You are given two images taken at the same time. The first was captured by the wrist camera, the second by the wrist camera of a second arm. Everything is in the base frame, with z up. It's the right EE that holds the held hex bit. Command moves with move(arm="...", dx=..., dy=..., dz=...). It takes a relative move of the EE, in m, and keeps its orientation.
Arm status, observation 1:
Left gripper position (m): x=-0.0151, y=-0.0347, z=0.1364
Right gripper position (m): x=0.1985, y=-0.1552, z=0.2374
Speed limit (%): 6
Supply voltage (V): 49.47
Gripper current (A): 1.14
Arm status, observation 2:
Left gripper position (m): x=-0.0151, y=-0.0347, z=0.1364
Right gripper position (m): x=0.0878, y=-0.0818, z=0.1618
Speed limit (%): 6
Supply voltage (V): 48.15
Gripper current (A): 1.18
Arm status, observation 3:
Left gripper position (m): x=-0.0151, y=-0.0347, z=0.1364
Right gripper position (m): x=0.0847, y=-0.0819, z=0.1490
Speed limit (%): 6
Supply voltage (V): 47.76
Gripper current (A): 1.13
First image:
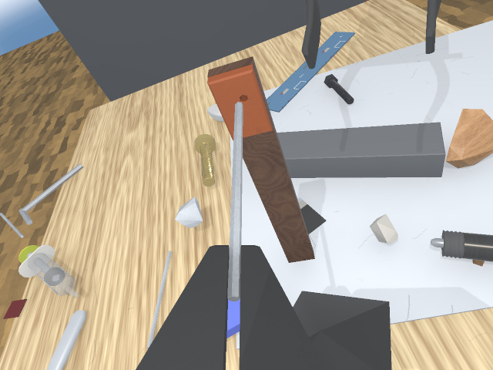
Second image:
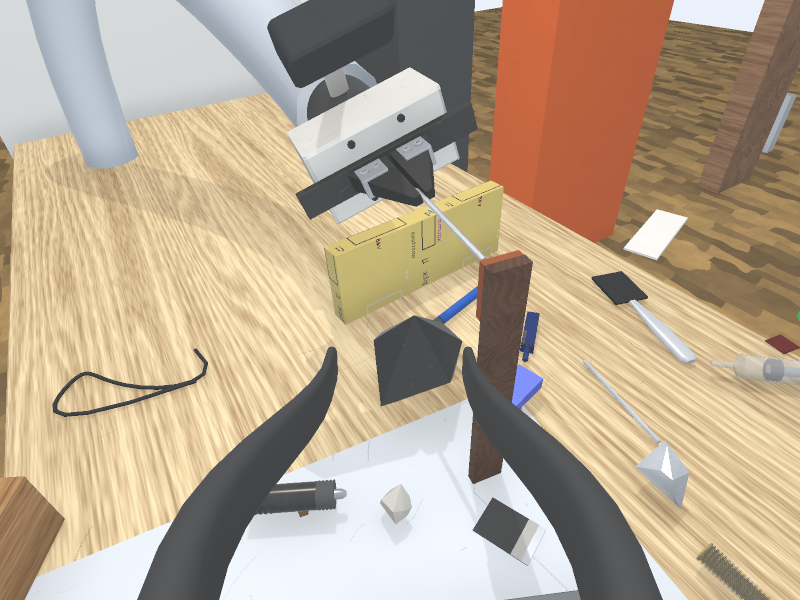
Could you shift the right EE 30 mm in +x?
move(arm="right", dx=0.0300, dy=0.0000, dz=0.0000)
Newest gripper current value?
1.13 A
